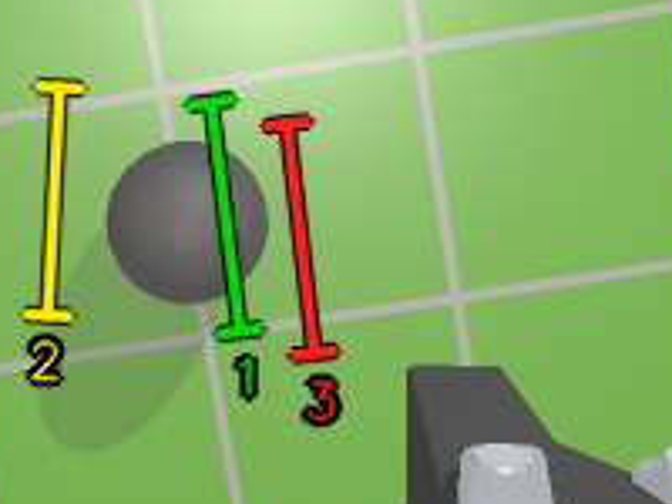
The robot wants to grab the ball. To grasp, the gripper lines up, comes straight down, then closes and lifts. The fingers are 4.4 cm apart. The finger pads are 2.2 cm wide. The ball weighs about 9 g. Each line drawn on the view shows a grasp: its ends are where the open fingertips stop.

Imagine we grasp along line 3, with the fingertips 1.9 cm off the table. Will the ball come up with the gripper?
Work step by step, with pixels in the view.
Open fingertips: [287, 123] and [314, 353]
Way in: clear.
The fingers overlap it by 0.8 cm from their tips.
They only catch its edge, so the first finger pushes it aside.
Answer: No
